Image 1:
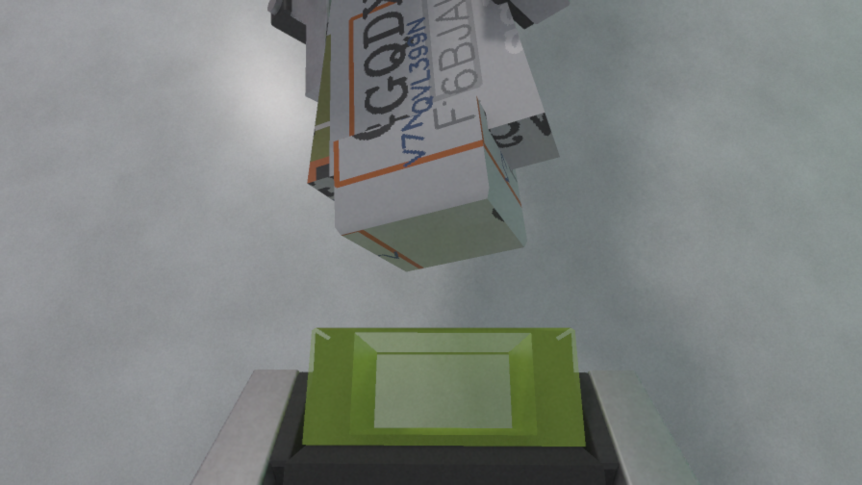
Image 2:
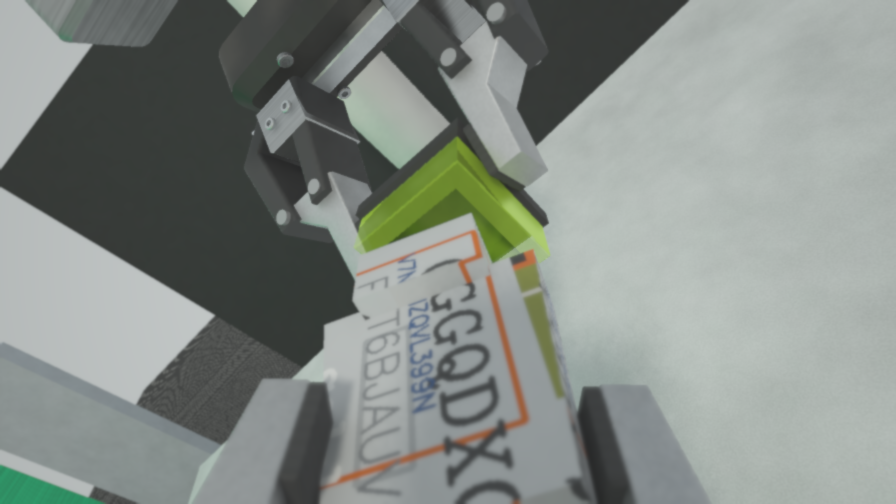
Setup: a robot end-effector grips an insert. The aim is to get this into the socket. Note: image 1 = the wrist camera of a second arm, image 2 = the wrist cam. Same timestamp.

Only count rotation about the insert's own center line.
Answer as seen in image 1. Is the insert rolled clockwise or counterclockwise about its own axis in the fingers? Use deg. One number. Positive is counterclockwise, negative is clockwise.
-22

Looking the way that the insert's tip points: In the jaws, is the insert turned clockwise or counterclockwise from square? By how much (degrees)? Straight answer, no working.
22° counterclockwise

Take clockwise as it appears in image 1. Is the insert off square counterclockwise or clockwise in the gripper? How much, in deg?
22° clockwise

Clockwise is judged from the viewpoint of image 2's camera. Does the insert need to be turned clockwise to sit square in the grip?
Yes
